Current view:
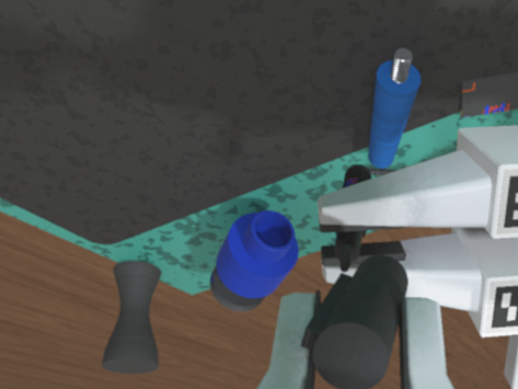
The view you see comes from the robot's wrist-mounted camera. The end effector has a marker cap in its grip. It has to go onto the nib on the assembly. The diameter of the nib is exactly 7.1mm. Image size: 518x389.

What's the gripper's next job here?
Swing the marker cap's tail end 7.6° right and 8.8° to the far side, pivoting on its leading end. Shift the marker cap 9 mm left. Then slide it straight on.
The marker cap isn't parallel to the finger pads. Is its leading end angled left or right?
right
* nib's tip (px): [344, 268]
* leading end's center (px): [381, 281]
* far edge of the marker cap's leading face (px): [378, 306]
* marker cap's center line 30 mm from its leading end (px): [359, 335]
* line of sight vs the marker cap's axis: 19.8°
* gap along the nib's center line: 4 mm
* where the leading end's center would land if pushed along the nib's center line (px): [381, 272]
